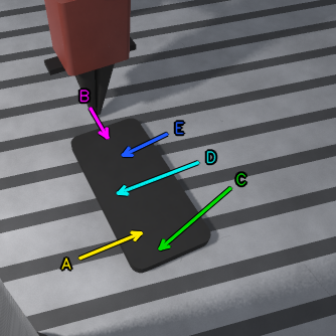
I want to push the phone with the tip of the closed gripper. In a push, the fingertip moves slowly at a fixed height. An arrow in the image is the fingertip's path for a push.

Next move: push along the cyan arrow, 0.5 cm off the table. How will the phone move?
It slides along with almost no turn.
